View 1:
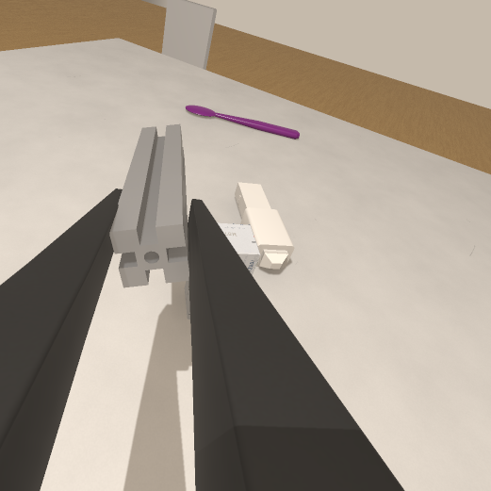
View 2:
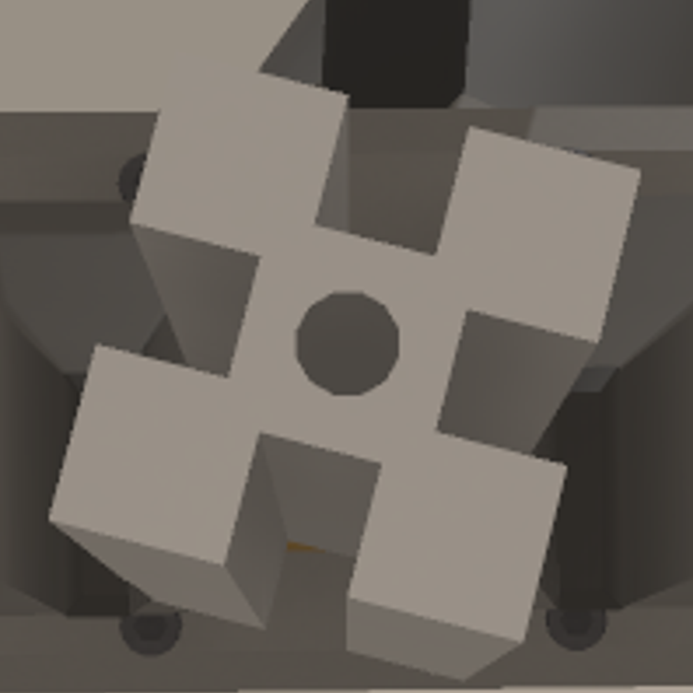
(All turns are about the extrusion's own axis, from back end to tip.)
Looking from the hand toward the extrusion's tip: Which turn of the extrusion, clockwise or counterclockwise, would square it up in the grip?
Clockwise
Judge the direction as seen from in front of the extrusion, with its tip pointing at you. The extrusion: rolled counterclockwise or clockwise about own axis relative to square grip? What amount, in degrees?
Clockwise, 15 deg
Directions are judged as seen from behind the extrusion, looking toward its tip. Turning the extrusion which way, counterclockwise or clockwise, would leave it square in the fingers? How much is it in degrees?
Clockwise, 15 deg
